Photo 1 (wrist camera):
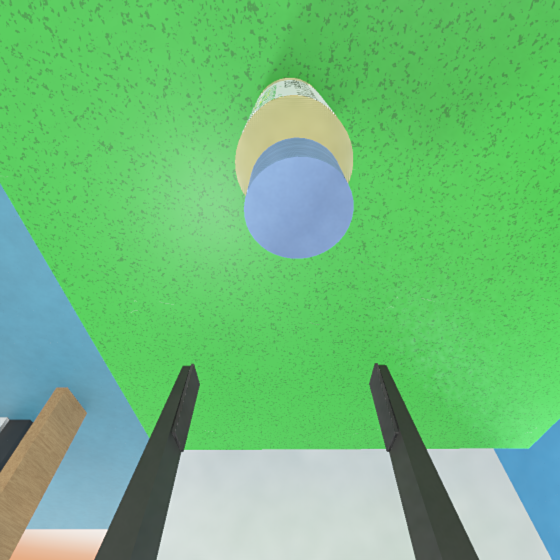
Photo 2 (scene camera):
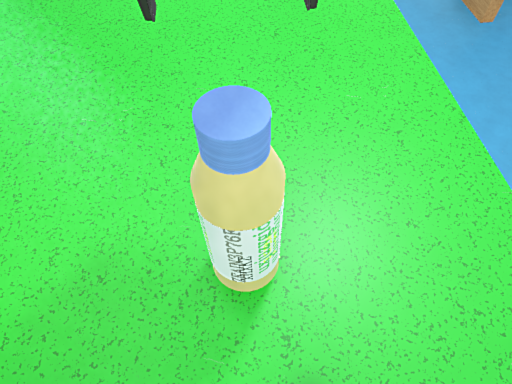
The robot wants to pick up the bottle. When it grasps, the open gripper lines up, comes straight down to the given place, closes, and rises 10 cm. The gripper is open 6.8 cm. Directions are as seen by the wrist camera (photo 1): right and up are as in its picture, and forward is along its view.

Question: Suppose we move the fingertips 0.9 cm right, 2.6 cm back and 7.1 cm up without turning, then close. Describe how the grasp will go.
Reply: It's held firmly, and lifts cleanly.

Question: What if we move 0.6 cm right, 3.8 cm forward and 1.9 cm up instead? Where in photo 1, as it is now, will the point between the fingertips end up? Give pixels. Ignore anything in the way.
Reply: [295, 314]

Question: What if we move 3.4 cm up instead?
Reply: [284, 285]

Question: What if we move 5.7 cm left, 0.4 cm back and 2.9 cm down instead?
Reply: [133, 453]

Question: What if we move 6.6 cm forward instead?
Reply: [282, 340]
